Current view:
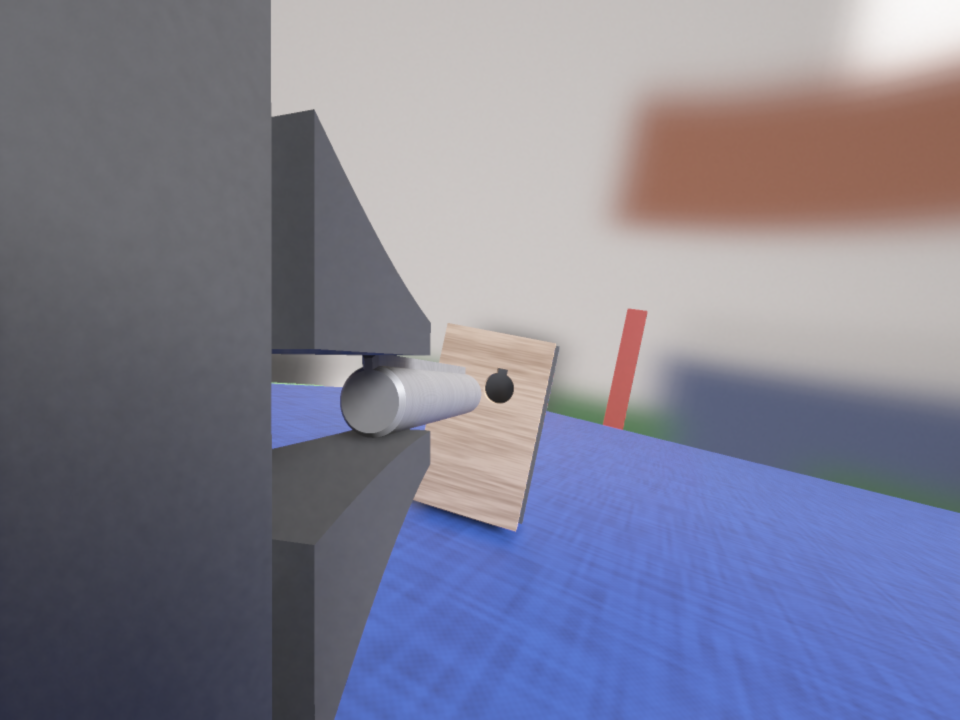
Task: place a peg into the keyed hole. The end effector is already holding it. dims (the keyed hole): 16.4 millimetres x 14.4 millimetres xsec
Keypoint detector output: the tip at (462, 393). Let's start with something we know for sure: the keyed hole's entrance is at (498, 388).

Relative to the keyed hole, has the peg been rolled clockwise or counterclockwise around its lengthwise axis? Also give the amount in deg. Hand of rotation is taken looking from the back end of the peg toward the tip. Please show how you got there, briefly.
Across its tip, its midline runs from (461, 373) to (463, 414)
Matched to the keyed hole, that would run from (466, 373) to (458, 413)
So it's rolled about 16° counterclockwise
Final answer: 16° counterclockwise

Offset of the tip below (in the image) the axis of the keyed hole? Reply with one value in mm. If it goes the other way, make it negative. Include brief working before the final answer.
Tip at (462, 393), keyed hole at (498, 388)
Gap along the axis ≈ 59.8 mm
Pushed straight in, it lands at (496, 391)
Its miss has a component of 2.7 px down in the image
Scale that way ≈ 2.18 px/mm
Offset = 2.7 / 2.18 = 1.2 mm
Final answer: +1.2

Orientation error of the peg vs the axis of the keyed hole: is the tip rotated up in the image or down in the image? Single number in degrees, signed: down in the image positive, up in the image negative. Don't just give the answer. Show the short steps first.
Tip at (462, 393)
50 mm back along its center line: (396, 399)
If it were straight, that would be at (396, 399)
The difference has a component of 0.0 px down in the image
At about 5.05 px/mm, that's 0.0 / 5.05 = 0.0 mm
Its back end leans asin(0.0 / 50) = 0° that way
Final answer: 0
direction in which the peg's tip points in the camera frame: [0.23, 0.05, 0.97]
